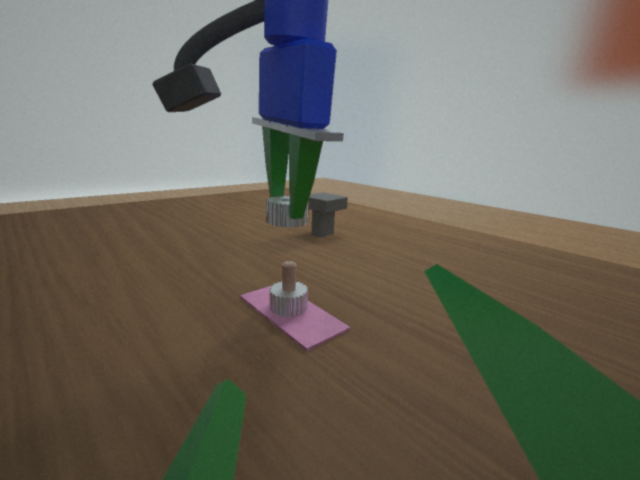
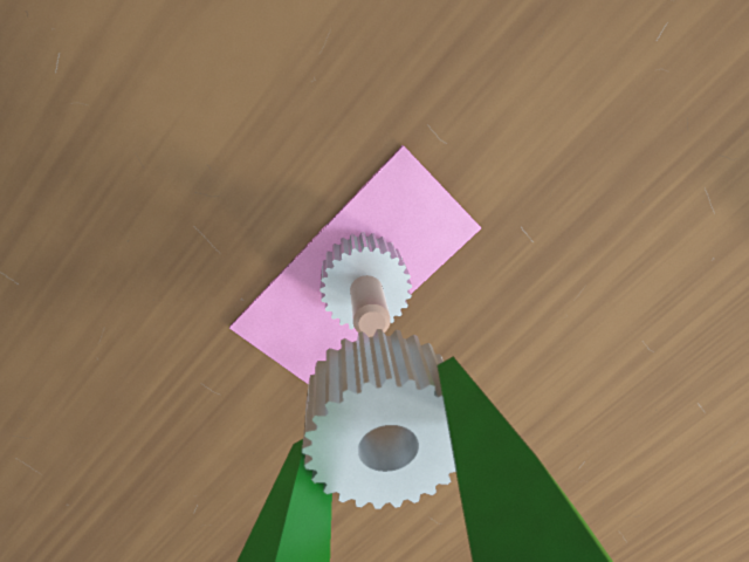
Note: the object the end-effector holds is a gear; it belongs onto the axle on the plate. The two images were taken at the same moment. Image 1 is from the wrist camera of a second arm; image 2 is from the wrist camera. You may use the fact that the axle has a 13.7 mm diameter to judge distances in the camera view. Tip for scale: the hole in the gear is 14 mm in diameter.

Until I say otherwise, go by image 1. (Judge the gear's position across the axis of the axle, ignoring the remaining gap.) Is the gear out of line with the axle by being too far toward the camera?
Yes
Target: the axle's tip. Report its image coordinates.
(289, 262)
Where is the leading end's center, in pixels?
(287, 222)
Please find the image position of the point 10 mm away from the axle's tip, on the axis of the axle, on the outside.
(289, 253)
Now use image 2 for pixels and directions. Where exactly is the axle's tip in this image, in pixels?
(372, 323)
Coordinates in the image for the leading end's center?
(379, 390)
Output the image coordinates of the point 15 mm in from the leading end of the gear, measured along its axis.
(385, 430)
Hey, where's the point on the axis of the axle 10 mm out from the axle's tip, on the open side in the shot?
(374, 338)
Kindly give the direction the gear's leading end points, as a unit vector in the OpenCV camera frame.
[-0.09, -0.41, 0.91]
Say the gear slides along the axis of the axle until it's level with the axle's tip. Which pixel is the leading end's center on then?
(367, 318)
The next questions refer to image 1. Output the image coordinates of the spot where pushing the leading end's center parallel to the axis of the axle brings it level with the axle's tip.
(286, 263)
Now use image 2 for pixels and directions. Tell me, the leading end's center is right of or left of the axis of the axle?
left
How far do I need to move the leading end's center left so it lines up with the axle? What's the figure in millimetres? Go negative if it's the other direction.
-1.3
